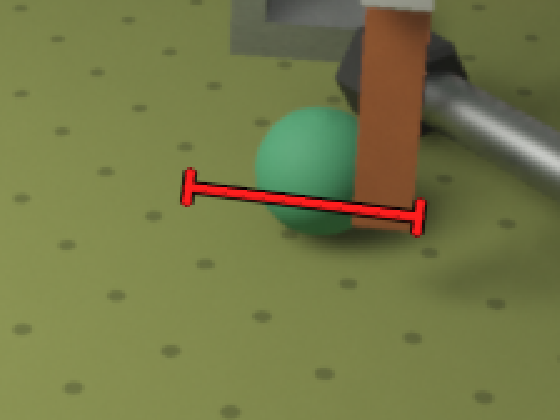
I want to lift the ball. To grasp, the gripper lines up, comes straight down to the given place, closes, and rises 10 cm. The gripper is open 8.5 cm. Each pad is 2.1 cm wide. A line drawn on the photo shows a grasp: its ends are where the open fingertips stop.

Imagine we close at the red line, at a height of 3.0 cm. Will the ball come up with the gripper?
No
